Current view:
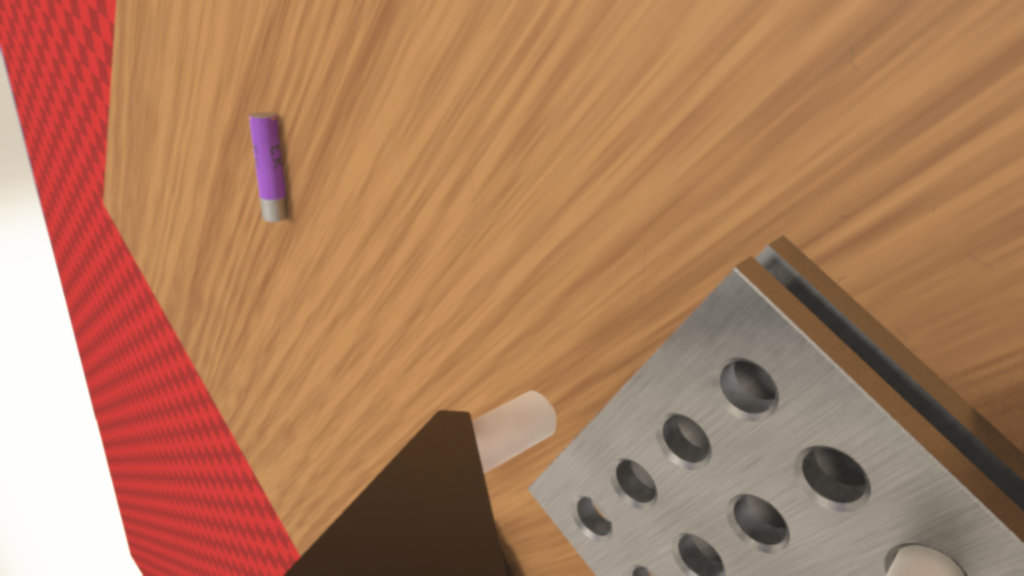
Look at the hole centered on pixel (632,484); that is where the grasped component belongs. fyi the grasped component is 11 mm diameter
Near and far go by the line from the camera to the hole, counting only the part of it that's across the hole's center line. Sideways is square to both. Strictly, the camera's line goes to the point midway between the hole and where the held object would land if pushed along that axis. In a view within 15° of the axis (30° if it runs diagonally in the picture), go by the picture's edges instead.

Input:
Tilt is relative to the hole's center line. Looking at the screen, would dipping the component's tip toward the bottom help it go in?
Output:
No
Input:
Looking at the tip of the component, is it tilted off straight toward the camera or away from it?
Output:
Toward
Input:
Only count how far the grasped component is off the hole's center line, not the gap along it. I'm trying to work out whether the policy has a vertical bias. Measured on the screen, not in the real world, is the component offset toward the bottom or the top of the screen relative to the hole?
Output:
Top
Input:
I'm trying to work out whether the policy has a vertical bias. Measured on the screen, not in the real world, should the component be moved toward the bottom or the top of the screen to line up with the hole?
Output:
Bottom
